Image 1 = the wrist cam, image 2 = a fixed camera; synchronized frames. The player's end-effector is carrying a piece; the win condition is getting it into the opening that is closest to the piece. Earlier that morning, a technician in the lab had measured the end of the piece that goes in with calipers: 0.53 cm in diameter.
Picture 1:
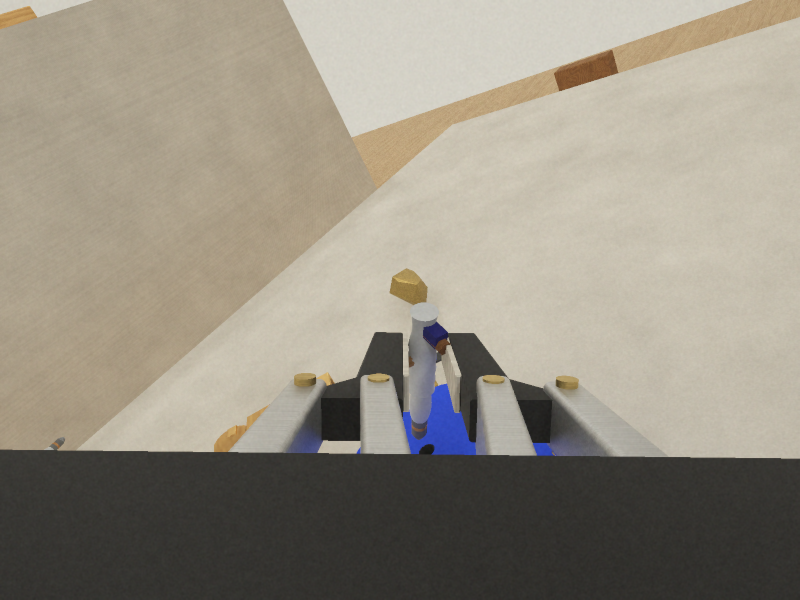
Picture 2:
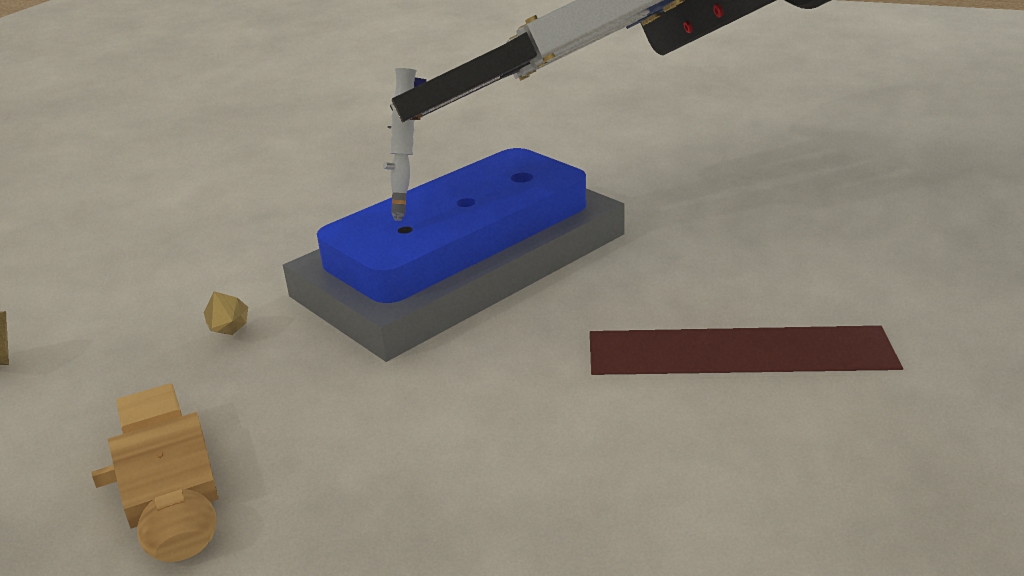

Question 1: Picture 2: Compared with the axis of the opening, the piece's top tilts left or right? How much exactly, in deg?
right, 10°

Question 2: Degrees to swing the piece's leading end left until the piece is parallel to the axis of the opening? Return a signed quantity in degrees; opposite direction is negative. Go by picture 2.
-10

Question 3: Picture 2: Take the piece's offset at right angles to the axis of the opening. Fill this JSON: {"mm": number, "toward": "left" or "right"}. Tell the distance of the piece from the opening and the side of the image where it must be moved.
{"mm": 2.3, "toward": "right"}

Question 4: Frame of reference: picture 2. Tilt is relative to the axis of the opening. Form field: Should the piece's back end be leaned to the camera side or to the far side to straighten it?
The back end should be leaned 26° to the camera side.

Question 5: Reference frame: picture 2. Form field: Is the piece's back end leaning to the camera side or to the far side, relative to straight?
The back end leans 26° to the far side.
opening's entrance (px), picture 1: (426, 450)
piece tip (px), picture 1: (418, 437)
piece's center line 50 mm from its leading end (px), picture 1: (423, 329)
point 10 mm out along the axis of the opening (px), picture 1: (414, 430)
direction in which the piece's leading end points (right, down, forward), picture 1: [-0.01, 0.78, 0.63]
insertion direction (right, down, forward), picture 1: [0.42, 0.80, 0.42]
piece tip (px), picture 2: (397, 220)
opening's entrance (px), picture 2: (405, 229)
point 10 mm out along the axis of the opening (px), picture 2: (402, 206)
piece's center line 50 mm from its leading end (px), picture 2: (404, 88)
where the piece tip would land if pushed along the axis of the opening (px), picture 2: (399, 231)
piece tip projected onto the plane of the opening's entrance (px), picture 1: (424, 446)

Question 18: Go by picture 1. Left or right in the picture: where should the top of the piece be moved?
Left
